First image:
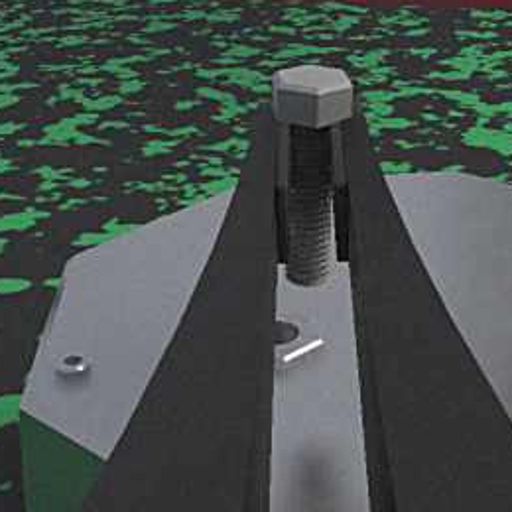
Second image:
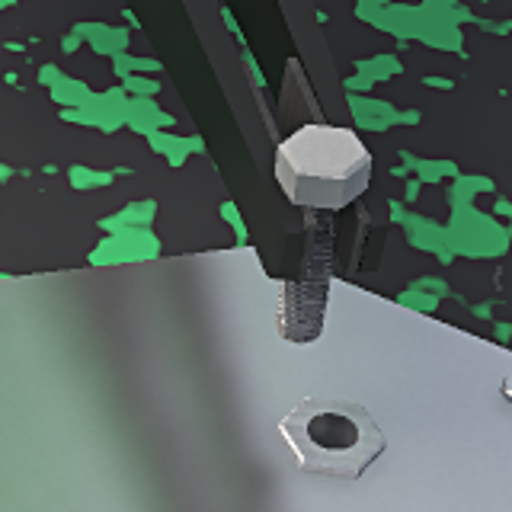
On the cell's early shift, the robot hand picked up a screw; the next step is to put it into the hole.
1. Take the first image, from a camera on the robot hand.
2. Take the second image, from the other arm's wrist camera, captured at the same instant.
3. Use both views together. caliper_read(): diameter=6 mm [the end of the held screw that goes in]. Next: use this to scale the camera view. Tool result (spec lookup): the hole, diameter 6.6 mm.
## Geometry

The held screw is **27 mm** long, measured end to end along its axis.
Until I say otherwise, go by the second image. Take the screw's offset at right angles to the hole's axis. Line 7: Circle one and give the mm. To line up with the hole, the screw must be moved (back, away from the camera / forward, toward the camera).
Forward, toward the camera, 4.3 mm
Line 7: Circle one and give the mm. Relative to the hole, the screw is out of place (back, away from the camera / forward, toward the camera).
Back, away from the camera, 4.3 mm
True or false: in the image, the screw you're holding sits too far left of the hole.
True
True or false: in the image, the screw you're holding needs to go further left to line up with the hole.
False
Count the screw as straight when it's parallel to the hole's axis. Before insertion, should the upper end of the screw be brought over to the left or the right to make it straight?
right
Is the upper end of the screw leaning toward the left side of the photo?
Yes
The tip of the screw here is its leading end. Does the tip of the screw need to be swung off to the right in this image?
No.
